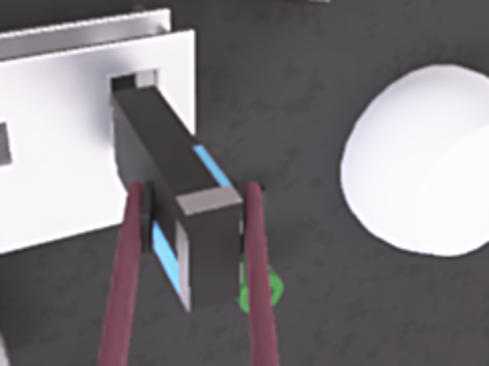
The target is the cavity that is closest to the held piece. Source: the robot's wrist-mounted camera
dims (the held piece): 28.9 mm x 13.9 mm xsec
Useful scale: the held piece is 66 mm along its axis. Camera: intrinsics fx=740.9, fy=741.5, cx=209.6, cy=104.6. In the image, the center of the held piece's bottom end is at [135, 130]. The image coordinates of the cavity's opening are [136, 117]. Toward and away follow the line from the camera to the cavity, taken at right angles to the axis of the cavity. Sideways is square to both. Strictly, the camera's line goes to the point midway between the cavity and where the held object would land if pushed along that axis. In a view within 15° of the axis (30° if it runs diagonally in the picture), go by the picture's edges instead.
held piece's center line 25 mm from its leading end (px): [160, 171]
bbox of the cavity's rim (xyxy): [110, 70, 160, 162]
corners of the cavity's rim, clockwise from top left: [110, 78], [157, 70], [160, 153], [116, 162]
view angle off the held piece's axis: 33 degrees
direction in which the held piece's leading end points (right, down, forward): [-0.37, -0.43, 0.83]
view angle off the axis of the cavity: 33 degrees
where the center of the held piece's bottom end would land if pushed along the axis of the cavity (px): [127, 118]
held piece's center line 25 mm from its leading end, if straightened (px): [163, 170]
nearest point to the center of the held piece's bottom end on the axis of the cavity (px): [144, 128]
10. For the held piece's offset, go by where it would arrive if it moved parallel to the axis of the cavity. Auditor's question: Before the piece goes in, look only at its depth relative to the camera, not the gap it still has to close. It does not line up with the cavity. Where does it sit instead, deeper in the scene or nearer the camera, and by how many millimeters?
Nearer the camera, 1.6 mm
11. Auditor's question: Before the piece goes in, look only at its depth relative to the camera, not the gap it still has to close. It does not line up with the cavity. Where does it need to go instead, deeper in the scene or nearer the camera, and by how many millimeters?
Deeper in the scene, 1.6 mm
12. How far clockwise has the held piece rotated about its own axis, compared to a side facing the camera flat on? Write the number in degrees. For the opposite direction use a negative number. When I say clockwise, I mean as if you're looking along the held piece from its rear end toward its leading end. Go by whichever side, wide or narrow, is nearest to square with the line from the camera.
25
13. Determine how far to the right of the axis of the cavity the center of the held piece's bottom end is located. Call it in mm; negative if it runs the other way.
-2.7
